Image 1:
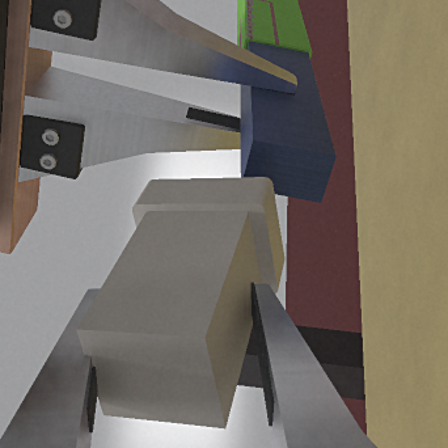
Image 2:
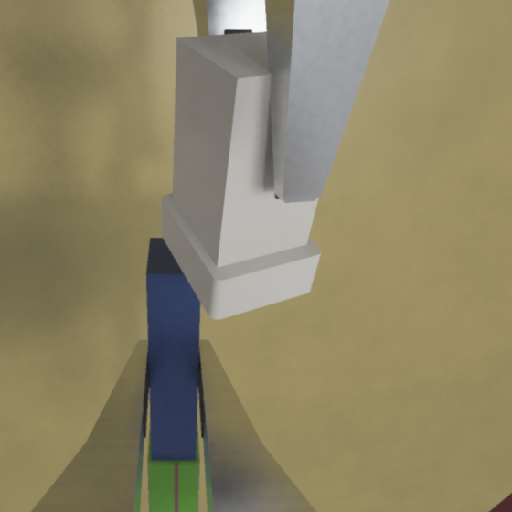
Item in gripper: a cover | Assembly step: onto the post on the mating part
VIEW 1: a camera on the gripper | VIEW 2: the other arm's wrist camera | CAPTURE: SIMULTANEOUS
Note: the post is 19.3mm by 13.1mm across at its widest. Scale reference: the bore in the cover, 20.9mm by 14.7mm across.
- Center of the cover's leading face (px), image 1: [216, 221]
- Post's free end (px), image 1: [287, 172]
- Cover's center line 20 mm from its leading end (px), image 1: [192, 278]
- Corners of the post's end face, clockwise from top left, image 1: [252, 139], [336, 156], [321, 203], [240, 187]
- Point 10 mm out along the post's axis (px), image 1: [290, 197]
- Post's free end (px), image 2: [173, 254]
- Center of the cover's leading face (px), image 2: [230, 260]
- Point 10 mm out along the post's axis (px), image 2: [173, 218]
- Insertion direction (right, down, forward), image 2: [0.00, 0.92, 0.39]
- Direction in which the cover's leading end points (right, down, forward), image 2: [-0.02, 0.82, 0.57]
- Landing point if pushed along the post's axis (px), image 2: [229, 284]
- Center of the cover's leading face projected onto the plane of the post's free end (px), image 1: [217, 204]
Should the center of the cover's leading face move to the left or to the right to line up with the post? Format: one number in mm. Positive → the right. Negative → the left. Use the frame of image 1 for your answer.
+17
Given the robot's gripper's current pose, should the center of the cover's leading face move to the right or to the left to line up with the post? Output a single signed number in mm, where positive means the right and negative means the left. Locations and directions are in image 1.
+17
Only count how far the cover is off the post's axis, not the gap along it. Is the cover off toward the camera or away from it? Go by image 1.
away
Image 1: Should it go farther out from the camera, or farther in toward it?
Farther in toward the camera, 9 mm.
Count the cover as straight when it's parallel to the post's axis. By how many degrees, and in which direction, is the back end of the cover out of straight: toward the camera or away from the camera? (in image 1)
2°, toward the camera
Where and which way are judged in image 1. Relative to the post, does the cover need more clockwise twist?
Yes.
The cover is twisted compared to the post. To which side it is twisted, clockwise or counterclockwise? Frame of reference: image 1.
Counterclockwise
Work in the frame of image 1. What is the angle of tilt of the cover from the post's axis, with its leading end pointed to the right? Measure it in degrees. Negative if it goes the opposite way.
+12
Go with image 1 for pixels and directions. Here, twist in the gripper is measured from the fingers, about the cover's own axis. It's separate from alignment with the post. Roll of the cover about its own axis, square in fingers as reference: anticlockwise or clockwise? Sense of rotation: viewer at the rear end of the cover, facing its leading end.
Anticlockwise
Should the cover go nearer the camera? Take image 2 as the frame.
No
